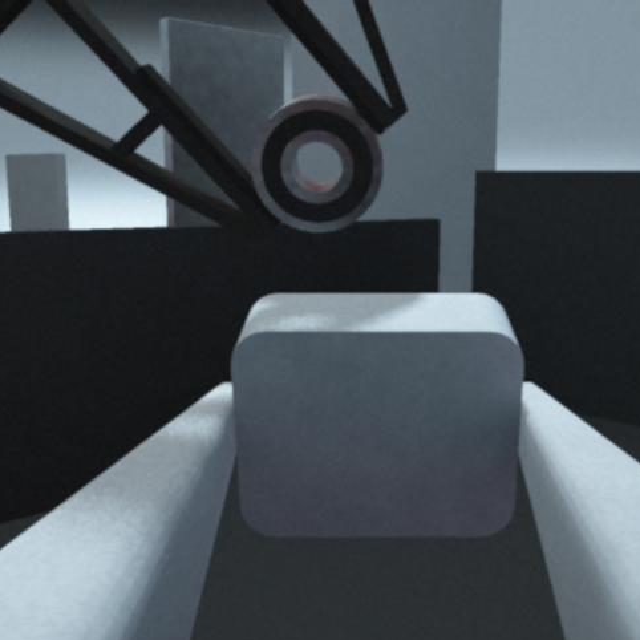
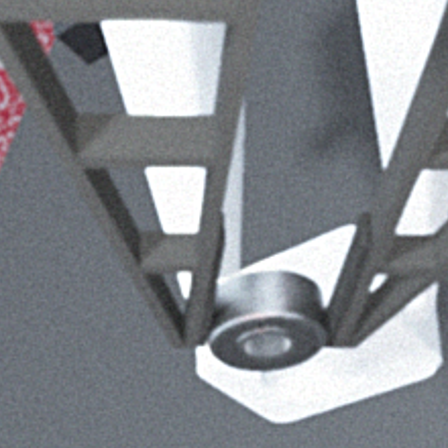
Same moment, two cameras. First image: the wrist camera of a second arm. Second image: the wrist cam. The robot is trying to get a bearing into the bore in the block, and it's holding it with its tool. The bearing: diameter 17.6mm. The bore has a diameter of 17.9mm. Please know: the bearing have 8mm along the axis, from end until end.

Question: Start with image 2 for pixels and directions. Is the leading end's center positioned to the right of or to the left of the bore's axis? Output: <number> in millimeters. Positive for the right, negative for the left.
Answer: -7

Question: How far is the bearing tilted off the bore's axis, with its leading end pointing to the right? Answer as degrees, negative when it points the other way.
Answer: 0

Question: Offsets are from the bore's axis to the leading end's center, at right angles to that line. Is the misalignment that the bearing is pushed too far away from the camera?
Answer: No

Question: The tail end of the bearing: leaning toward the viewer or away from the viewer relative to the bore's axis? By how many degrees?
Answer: 0 degrees
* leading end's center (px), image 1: (317, 167)
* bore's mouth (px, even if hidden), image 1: (387, 389)
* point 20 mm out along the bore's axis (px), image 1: (386, 339)
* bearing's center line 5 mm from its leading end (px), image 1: (319, 161)
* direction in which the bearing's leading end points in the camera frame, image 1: [0.00, 0.37, -0.93]
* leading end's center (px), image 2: (264, 301)
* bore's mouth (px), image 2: (312, 376)
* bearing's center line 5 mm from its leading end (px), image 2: (266, 330)
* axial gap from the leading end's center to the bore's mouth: 3 mm
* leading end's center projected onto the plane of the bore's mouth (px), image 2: (263, 283)
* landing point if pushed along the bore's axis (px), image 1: (315, 171)
